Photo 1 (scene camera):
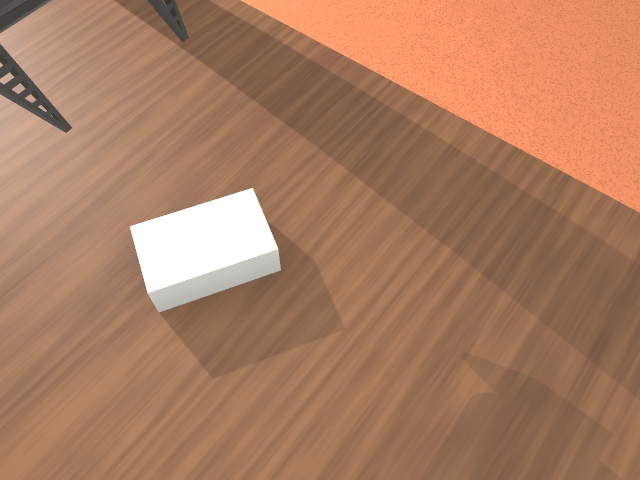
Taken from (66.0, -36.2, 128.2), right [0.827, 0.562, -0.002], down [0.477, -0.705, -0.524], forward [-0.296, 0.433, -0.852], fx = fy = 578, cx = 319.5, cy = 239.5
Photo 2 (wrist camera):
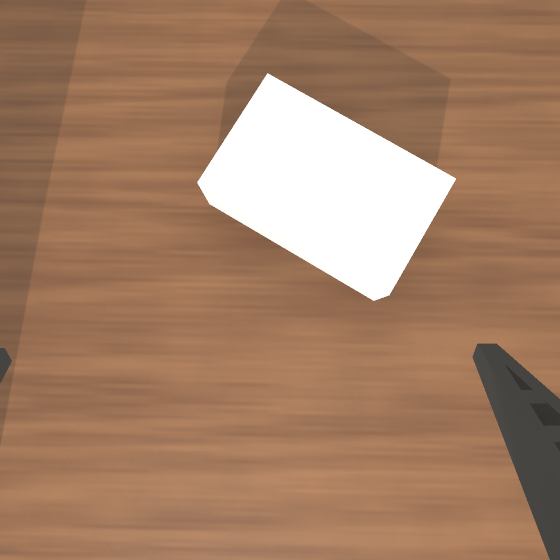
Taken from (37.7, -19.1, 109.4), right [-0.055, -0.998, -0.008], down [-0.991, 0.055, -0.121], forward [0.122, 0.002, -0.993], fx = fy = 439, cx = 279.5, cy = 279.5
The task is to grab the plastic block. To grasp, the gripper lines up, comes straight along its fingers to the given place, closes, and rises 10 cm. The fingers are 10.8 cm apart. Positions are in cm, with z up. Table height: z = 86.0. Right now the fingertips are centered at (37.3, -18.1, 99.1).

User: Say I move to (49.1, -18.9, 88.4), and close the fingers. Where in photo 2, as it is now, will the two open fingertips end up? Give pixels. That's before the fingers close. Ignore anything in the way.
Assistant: (160, 108) and (374, 105)

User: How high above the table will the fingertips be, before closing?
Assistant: 2.4 cm

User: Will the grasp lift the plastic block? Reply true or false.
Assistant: false

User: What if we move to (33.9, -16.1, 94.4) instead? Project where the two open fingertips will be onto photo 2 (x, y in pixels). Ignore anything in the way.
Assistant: (34, 457) and (363, 455)

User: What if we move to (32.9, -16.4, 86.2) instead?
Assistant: (129, 432) and (340, 430)

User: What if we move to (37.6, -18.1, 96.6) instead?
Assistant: (61, 341) and (436, 337)

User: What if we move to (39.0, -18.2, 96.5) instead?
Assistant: (66, 293) and (433, 289)
